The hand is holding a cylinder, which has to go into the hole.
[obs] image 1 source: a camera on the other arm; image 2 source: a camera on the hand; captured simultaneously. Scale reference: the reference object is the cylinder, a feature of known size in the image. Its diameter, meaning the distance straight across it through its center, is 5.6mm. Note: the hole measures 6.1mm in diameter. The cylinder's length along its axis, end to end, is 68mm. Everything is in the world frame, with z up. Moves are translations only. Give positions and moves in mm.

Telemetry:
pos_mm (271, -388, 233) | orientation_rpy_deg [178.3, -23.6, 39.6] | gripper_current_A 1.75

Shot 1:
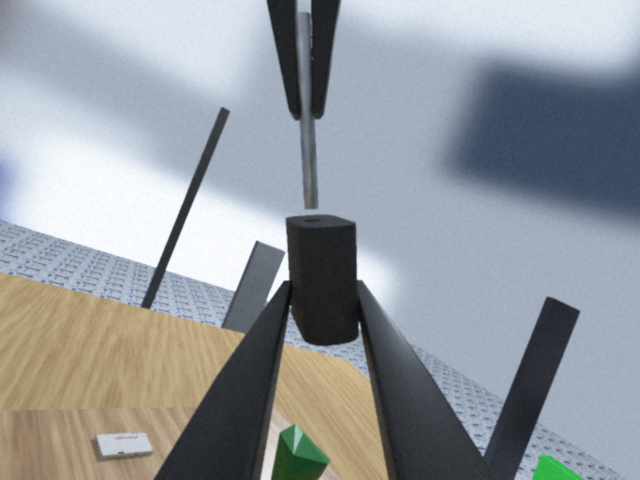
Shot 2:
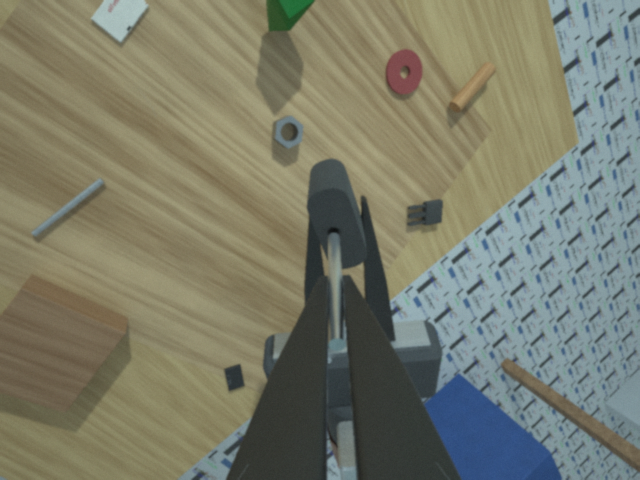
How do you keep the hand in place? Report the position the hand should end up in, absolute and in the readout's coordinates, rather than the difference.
(271, -388, 233)
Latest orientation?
[178.3, -23.6, 39.6]
